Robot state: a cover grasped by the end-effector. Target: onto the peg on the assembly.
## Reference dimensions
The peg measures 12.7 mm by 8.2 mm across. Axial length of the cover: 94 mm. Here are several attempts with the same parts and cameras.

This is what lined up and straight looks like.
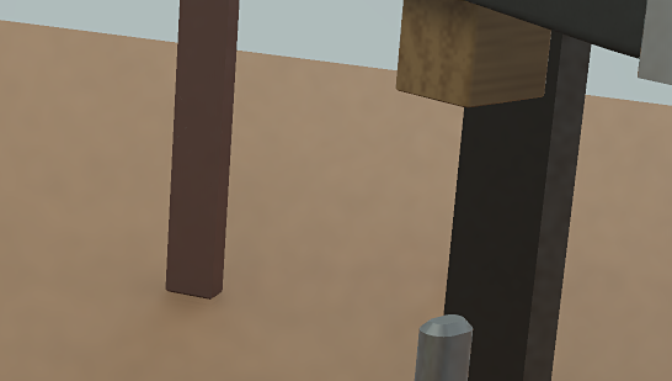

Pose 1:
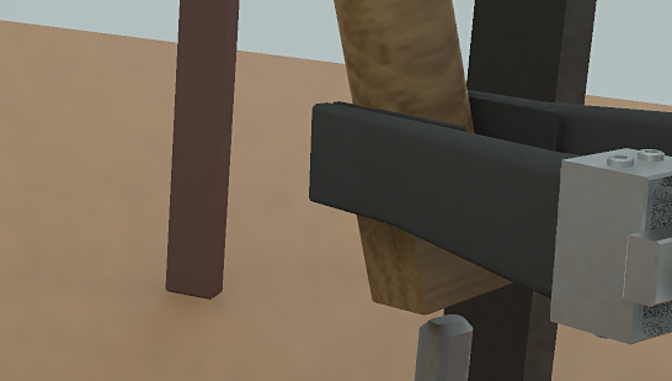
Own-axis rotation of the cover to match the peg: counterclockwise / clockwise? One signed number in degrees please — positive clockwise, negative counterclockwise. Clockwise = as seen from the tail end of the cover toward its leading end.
-11

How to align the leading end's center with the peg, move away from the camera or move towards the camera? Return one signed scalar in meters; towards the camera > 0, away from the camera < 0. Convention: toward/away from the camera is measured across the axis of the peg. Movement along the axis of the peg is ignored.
-0.0008
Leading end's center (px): [443, 291]

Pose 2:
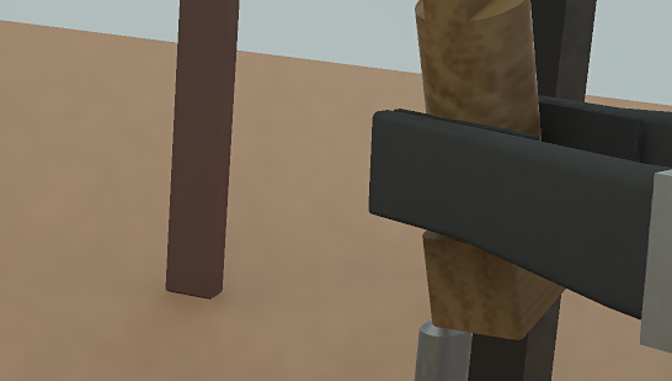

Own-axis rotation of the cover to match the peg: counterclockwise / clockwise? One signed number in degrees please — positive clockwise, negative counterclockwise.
16

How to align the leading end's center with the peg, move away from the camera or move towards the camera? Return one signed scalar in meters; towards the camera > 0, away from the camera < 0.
-0.0092
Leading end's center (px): [500, 305]

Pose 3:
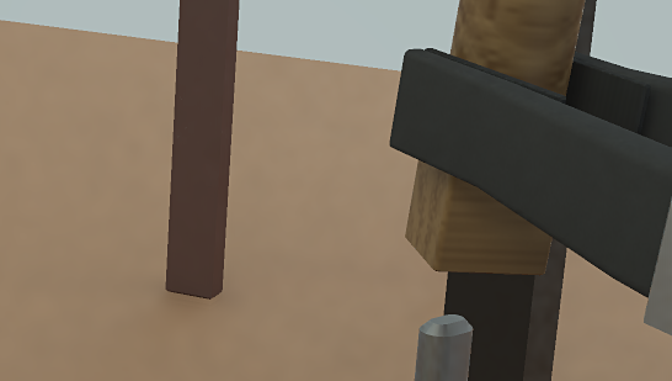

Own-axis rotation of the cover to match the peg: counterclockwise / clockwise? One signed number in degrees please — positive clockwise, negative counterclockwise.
-28

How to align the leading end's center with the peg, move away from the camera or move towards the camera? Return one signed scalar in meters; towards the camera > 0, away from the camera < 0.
-0.0031
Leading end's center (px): [473, 255]

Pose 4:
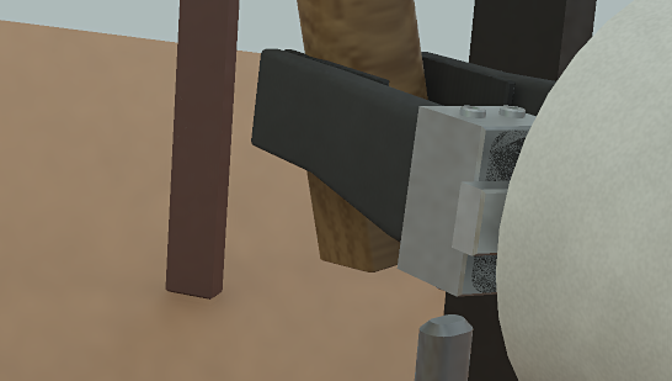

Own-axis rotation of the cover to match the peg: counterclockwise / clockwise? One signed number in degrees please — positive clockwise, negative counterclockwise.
-11
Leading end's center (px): [392, 251]

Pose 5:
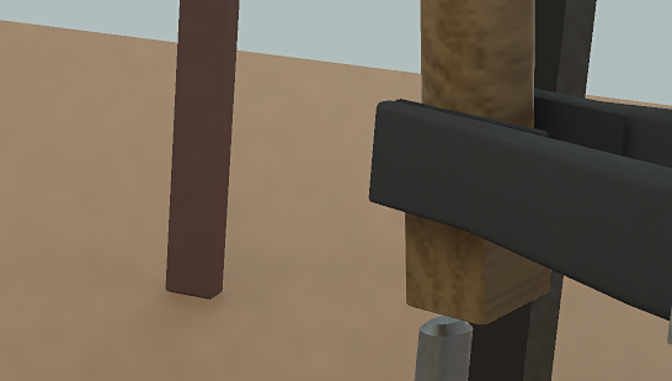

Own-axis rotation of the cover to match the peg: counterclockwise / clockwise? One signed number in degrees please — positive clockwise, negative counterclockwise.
6

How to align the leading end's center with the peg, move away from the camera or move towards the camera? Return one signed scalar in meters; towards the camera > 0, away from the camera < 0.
-0.0058
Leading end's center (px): [478, 297]

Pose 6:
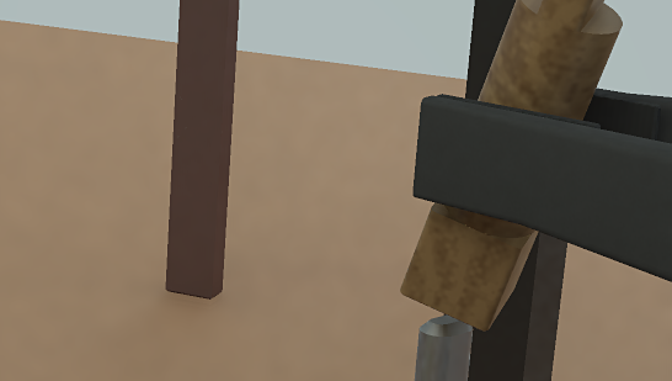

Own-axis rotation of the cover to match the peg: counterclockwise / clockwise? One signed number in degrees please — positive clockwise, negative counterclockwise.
28

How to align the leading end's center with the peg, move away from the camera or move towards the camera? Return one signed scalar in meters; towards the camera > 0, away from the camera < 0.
0.0022
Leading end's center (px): [457, 290]

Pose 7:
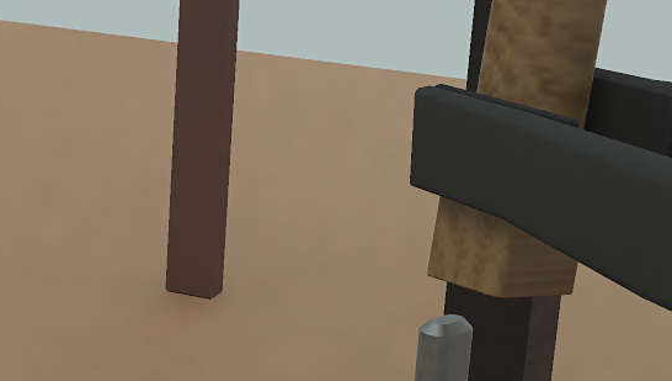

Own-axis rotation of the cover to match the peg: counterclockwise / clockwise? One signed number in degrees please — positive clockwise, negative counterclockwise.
0

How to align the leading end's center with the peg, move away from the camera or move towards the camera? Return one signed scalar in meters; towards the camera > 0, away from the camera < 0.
-0.0070
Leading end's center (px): [499, 284]
